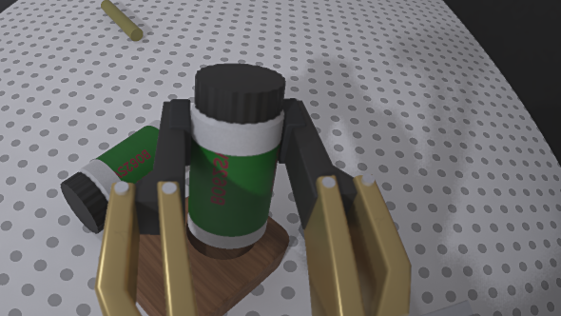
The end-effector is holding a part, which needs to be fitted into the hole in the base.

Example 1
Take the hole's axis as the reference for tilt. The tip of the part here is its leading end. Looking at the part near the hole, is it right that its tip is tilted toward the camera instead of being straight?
Yes

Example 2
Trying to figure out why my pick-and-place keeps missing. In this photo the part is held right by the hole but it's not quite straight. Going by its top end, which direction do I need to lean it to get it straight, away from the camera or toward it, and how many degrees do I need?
Toward the camera, 16°

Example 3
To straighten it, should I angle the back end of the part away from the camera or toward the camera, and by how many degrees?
Toward the camera, 16 degrees

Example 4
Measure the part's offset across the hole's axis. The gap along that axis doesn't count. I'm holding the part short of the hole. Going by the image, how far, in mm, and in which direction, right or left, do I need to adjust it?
2 mm, left

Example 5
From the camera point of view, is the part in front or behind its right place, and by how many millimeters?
In front, 8 mm

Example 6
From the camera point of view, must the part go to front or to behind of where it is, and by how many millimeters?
To behind, 8 mm
